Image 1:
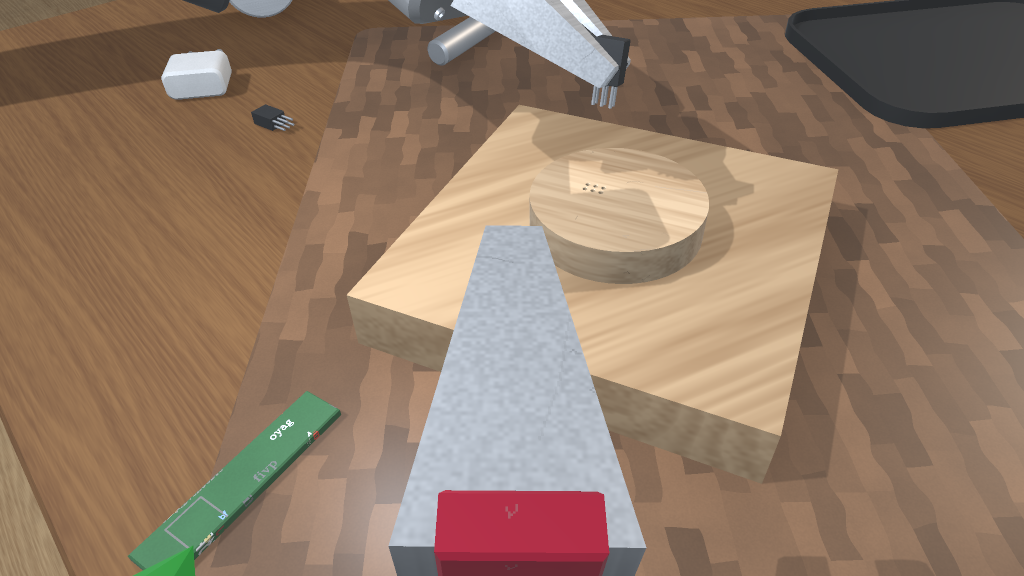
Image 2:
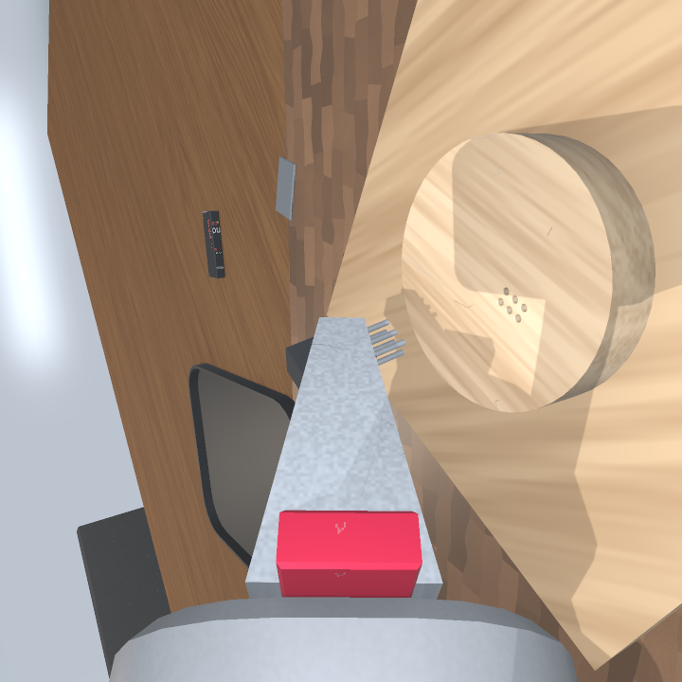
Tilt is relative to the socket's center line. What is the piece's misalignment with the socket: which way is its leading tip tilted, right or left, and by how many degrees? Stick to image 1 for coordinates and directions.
Left, 4.5 degrees
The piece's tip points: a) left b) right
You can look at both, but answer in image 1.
a
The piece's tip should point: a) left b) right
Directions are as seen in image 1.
b
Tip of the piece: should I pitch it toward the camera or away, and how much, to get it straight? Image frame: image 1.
Away, 14.7°
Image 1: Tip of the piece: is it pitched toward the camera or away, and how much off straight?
Toward, 14.7°
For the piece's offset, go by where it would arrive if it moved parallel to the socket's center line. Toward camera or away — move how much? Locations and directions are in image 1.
3.2 mm toward the camera.
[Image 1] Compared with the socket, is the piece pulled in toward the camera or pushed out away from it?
Pushed out
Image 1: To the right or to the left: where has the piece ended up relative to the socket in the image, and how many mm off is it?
To the right, 1.0 mm
